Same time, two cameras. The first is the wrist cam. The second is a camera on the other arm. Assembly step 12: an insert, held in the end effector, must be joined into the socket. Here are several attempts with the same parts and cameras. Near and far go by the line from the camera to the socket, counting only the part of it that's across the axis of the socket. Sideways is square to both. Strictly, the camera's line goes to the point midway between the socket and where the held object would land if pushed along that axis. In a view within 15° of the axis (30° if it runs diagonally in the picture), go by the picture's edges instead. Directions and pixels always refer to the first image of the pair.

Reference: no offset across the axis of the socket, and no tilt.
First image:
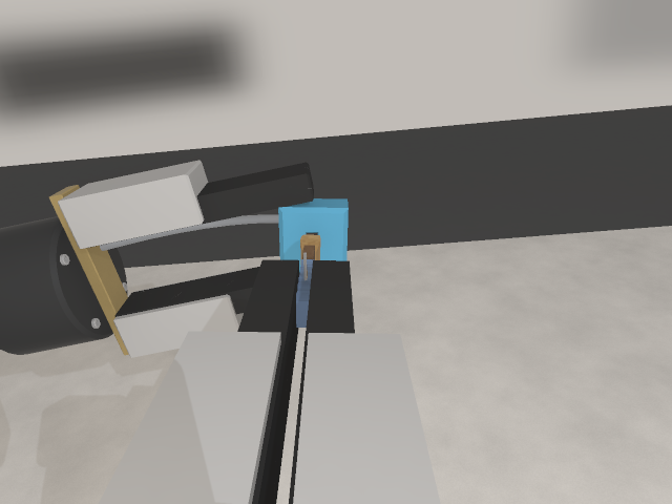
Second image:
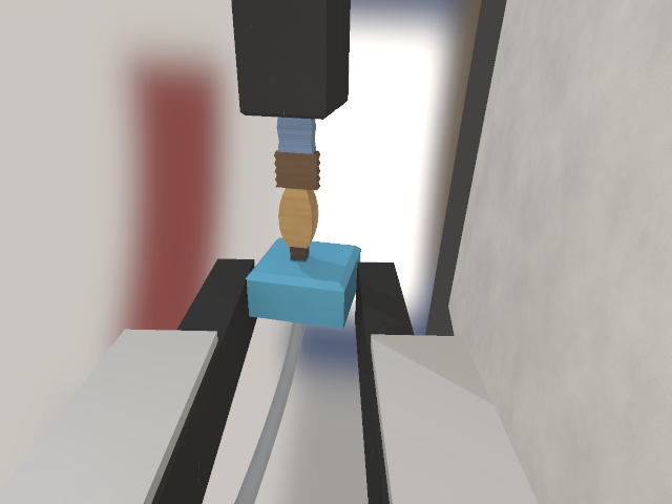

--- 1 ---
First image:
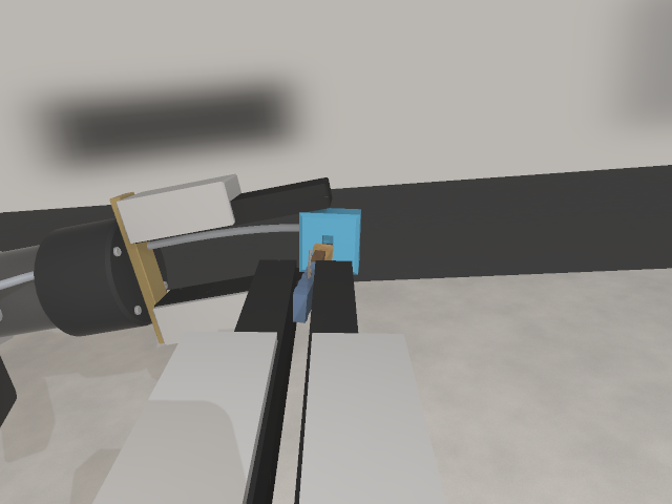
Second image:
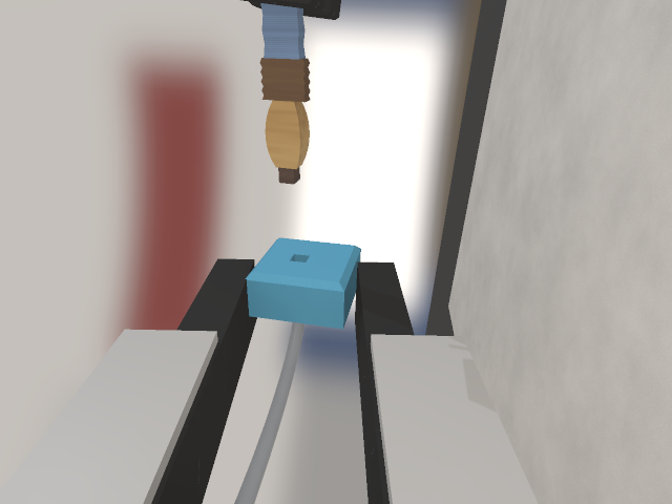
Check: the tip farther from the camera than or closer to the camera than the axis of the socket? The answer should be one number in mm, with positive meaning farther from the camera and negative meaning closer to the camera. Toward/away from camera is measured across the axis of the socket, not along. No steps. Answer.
-4.1
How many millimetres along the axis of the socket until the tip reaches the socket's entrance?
26.0 mm

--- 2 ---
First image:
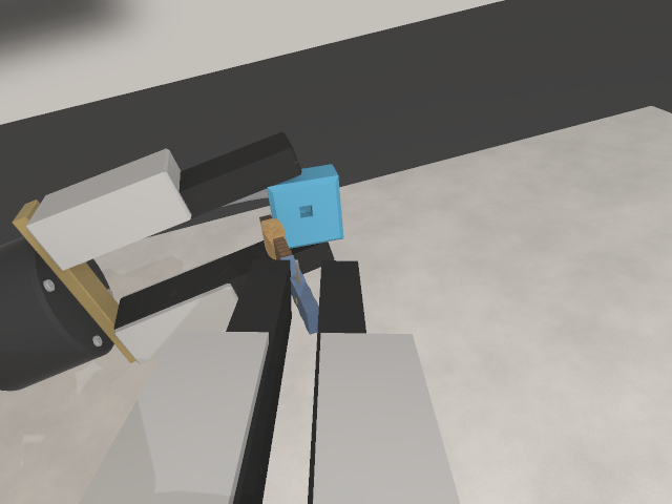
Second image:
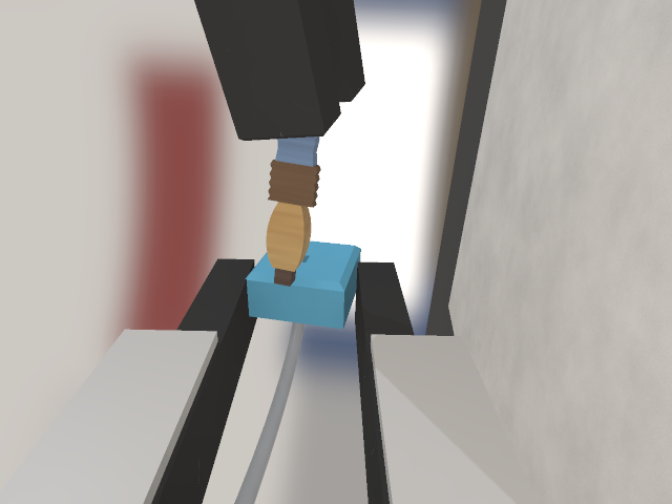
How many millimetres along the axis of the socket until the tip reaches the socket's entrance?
0.7 mm
